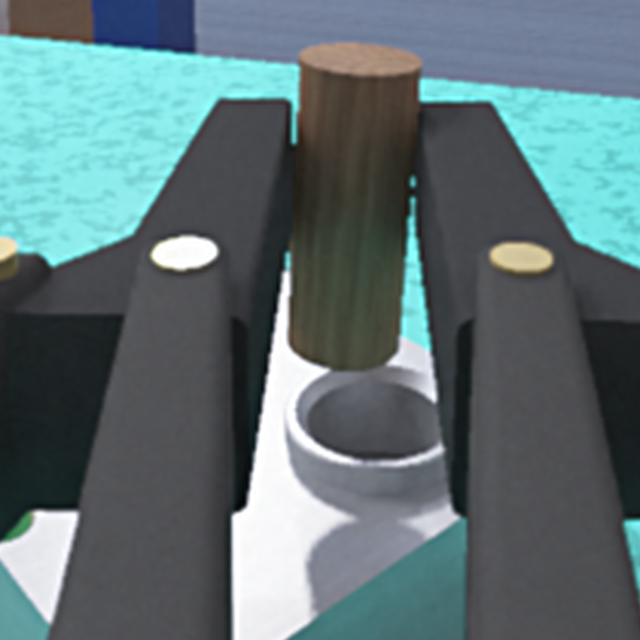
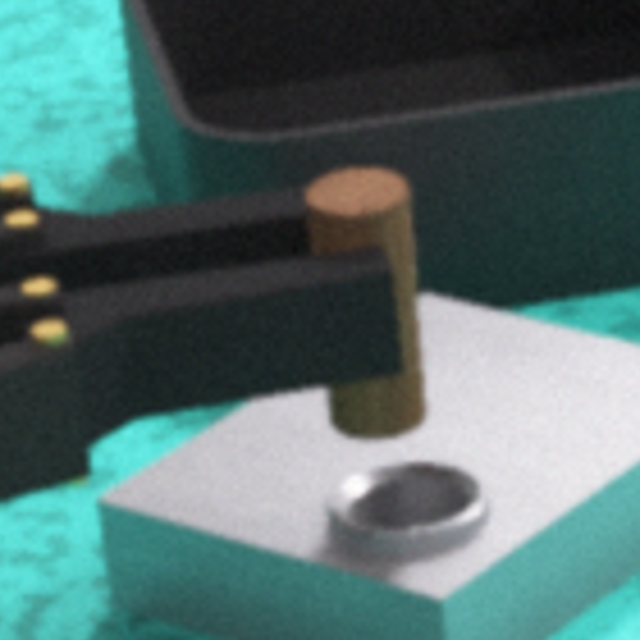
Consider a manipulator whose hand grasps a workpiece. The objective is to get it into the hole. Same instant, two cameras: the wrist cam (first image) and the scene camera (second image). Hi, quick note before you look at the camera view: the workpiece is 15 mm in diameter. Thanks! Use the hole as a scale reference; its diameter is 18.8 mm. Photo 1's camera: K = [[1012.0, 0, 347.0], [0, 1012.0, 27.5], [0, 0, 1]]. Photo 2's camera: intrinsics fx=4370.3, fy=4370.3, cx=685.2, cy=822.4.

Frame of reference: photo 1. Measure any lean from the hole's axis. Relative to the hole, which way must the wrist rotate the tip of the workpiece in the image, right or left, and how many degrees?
Right, 3 degrees

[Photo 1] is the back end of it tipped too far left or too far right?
right

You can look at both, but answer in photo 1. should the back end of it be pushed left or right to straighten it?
left

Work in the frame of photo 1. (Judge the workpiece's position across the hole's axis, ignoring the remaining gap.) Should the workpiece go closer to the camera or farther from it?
Farther

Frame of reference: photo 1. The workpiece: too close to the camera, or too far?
Too close

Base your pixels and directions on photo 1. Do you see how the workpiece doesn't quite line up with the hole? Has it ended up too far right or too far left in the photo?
It's ended up too far left.

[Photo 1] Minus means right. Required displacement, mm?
-4 mm

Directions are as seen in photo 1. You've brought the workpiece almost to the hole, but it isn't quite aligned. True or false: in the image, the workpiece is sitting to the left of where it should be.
True
